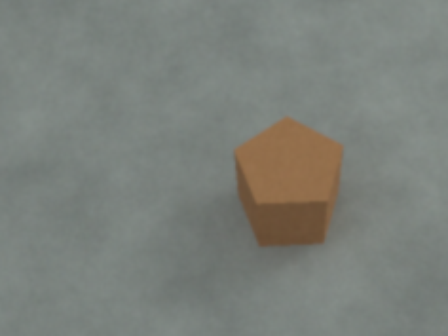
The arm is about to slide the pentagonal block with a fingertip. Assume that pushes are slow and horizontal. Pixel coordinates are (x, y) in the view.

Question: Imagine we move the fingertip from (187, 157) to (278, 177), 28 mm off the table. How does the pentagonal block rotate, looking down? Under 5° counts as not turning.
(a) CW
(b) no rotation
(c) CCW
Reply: b
